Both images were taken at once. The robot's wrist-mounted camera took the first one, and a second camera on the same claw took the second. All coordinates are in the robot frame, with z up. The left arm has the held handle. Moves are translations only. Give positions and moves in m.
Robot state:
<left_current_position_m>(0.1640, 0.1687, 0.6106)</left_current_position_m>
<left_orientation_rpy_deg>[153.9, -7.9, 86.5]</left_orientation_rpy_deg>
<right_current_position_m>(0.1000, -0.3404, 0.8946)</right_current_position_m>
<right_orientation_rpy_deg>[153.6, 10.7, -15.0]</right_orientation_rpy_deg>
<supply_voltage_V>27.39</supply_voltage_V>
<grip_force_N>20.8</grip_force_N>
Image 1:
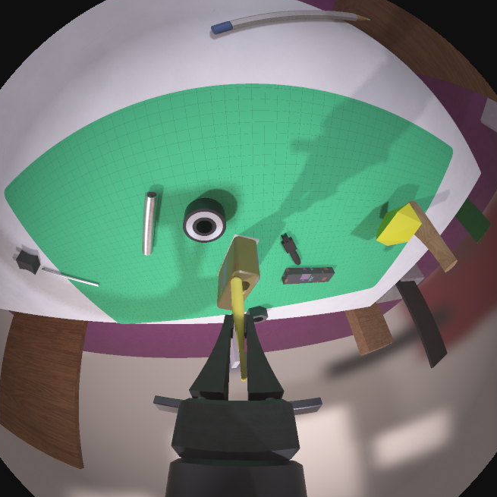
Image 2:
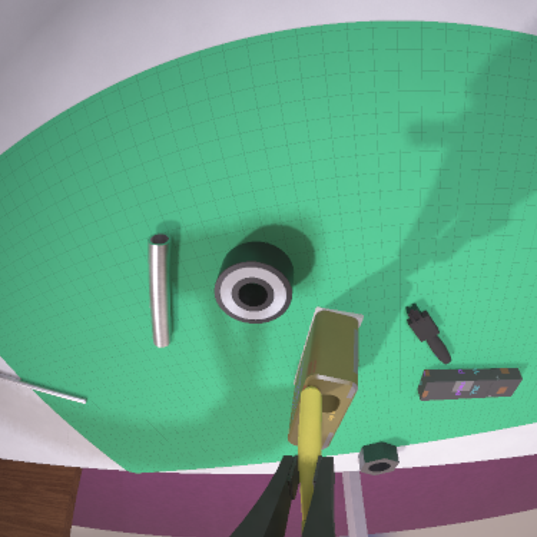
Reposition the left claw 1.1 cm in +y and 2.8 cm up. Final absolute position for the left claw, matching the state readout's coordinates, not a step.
(0.1640, 0.1797, 0.6386)

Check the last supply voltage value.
27.39 V
